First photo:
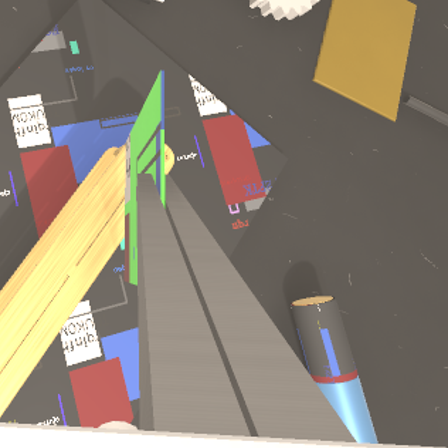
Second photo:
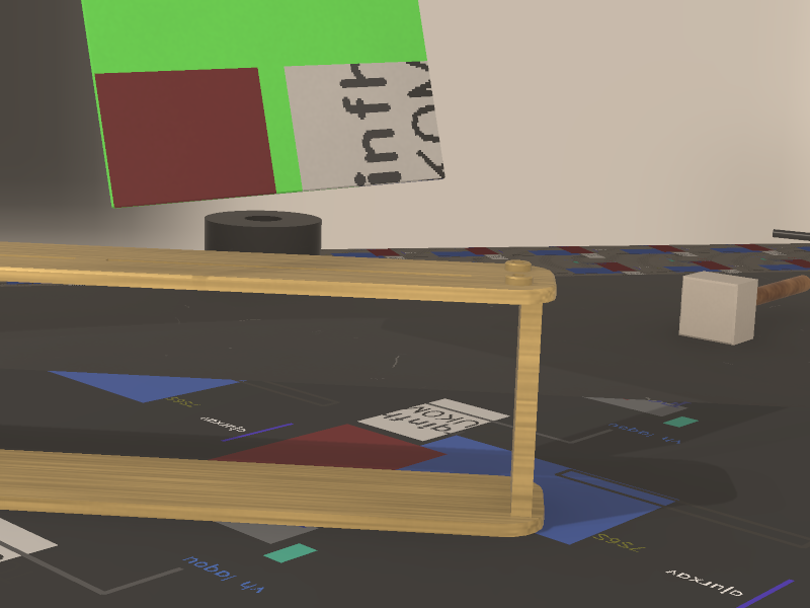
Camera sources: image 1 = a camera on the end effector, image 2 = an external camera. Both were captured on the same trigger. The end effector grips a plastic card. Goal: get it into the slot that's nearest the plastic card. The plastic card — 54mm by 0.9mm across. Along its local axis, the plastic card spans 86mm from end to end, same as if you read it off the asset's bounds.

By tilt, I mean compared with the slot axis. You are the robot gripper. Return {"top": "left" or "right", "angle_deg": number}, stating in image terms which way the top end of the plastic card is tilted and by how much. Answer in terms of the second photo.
{"top": "left", "angle_deg": 10}
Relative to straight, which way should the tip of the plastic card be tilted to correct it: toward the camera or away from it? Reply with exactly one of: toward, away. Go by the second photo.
away
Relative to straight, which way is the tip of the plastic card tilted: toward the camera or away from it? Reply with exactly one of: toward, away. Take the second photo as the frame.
toward
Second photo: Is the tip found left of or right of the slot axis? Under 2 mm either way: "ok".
ok
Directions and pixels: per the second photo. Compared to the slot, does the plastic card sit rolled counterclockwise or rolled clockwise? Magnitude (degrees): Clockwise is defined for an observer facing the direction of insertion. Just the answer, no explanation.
36° counterclockwise
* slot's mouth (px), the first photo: (113, 212)
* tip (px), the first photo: (126, 210)
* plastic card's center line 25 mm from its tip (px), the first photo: (133, 203)
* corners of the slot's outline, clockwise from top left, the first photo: (145, 163), (148, 165), (77, 264), (75, 262)
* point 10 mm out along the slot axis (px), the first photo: (122, 209)
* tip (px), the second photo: (289, 192)
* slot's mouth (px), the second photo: (287, 267)
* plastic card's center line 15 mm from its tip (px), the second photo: (274, 91)
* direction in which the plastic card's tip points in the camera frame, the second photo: [0.15, 0.99, -0.02]
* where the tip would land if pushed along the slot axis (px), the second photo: (288, 269)
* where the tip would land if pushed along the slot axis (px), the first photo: (115, 213)
